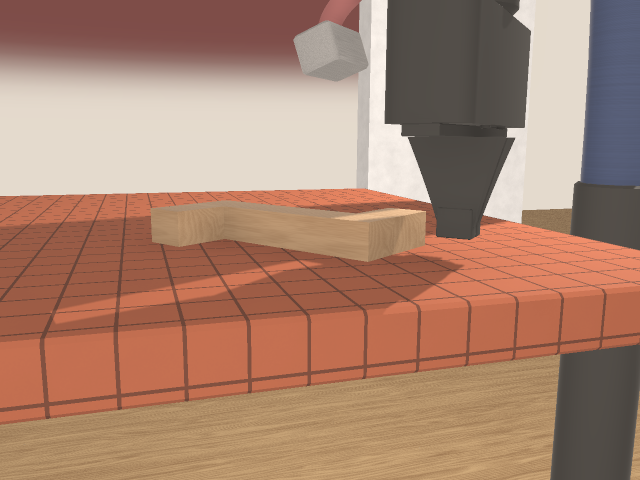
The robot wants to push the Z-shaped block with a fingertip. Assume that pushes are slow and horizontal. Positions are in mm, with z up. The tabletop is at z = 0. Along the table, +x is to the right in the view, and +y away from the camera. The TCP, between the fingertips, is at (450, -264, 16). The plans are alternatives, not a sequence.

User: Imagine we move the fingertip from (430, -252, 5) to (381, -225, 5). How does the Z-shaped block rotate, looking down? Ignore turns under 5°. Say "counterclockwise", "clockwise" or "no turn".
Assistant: no turn

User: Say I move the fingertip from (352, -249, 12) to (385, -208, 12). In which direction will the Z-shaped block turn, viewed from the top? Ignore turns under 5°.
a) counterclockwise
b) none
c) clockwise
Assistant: a

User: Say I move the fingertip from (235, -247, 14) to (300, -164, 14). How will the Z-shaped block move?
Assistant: It slides, and turns clockwise by about 30° (seen from above).

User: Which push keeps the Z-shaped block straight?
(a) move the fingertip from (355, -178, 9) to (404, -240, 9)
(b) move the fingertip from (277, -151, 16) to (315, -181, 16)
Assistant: (b)

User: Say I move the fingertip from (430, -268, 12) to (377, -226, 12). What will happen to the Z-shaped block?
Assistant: It slides along with almost no turn.

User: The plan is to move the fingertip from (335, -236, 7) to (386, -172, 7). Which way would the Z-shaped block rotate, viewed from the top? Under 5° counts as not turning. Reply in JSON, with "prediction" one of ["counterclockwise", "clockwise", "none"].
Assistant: {"prediction": "counterclockwise"}
